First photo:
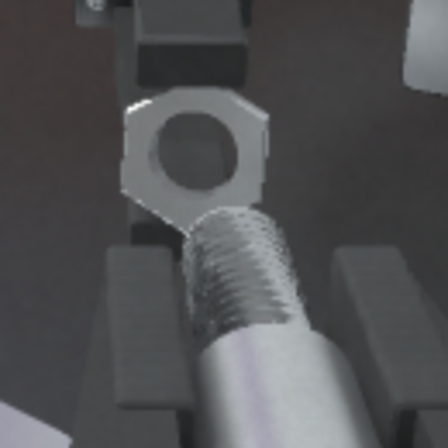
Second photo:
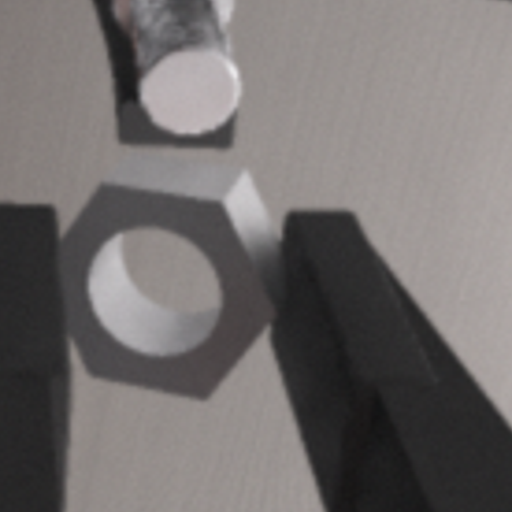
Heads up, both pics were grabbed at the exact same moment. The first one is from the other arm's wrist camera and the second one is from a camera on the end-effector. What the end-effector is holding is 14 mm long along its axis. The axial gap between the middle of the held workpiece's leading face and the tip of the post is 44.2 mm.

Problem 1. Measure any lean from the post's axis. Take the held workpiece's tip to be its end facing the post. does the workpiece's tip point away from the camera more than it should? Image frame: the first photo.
no
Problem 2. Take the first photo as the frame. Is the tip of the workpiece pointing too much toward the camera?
Yes
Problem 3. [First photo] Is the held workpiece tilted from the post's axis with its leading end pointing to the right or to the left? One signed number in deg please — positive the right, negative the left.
-6
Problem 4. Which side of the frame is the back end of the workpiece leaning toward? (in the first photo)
Right
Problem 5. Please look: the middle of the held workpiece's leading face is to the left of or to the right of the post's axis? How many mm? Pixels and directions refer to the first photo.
Left, 2.9 mm
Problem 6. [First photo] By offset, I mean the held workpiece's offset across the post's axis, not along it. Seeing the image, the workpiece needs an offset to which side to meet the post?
The right
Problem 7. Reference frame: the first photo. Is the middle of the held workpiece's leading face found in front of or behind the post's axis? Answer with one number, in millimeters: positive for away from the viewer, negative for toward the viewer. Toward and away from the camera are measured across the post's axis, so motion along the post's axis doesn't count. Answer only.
4.2
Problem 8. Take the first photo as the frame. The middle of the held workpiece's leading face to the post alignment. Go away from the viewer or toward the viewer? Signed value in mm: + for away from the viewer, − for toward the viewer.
-4.2
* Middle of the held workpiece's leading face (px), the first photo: x=193, y=155
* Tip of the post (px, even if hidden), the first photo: x=233, y=250
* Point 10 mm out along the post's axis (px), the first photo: x=225, y=219
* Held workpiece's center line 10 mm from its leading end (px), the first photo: x=197, y=150
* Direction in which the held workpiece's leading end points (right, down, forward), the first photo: [-0.18, 0.05, -0.98]
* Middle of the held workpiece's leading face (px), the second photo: x=180, y=254
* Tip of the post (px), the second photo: x=190, y=92
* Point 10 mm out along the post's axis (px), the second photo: x=195, y=121
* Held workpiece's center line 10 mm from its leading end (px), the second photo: x=161, y=281
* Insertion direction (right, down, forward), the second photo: [0.05, -0.43, 0.90]
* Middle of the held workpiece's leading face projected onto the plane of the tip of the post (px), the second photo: x=158, y=101
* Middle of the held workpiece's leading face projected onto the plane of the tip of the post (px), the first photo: x=219, y=278
